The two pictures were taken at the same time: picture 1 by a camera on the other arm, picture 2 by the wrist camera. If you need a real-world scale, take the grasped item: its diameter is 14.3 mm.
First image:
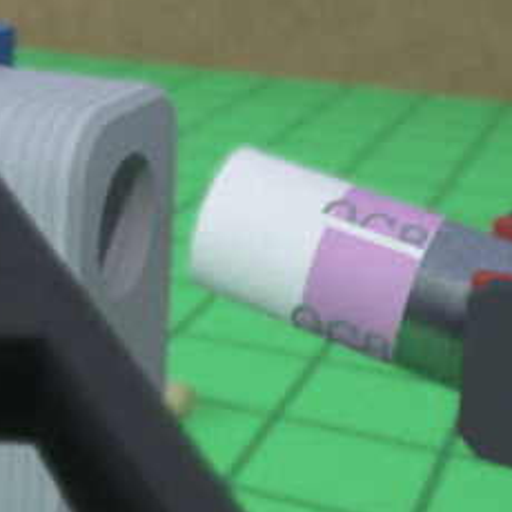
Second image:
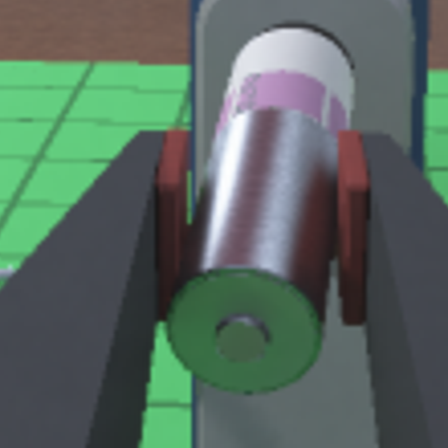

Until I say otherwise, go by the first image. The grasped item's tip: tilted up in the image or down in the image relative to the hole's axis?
Up

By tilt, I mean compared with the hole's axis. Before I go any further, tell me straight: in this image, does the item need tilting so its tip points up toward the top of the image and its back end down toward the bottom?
No

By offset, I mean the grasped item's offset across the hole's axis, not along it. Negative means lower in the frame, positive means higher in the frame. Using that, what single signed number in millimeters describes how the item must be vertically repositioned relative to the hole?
-2.3 mm

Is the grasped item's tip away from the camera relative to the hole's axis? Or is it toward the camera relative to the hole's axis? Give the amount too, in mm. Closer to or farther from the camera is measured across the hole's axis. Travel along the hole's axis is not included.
Toward, 0.7 mm

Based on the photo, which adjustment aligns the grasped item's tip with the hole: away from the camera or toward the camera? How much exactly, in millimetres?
Away, 0.7 mm
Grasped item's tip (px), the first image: (219,216)
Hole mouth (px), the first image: (127,225)
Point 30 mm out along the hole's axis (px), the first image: (435,277)
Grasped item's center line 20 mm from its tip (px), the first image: (422,293)
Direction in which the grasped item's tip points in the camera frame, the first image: [-0.84, -0.29, 0.45]
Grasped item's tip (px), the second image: (293,82)
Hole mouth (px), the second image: (295,80)
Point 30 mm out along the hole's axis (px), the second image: (284,157)
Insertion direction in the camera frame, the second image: [0.07, -0.27, 0.96]
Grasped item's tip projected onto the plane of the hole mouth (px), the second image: (296,61)
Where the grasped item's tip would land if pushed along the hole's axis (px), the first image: (128,201)
